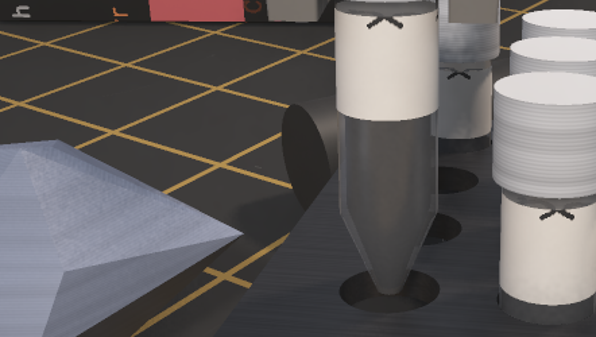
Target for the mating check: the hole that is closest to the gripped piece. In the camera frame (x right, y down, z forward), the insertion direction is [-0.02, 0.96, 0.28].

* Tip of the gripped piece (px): [389, 289]
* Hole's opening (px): [389, 289]
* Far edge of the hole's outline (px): [389, 267]
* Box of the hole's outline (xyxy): [339, 267, 439, 313]
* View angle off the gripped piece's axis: 64°
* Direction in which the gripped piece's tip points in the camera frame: [-0.02, 0.96, 0.28]
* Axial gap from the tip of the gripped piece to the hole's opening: 0.2 mm
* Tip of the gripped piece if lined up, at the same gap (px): [389, 288]
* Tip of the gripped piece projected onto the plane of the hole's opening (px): [389, 290]
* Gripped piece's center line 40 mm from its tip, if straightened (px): [387, 14]
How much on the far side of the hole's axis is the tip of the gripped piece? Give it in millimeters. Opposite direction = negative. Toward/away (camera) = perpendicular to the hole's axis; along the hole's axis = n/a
-0.3
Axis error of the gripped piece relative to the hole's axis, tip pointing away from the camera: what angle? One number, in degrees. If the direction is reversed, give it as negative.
0
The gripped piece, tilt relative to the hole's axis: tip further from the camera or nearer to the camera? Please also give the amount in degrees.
0°
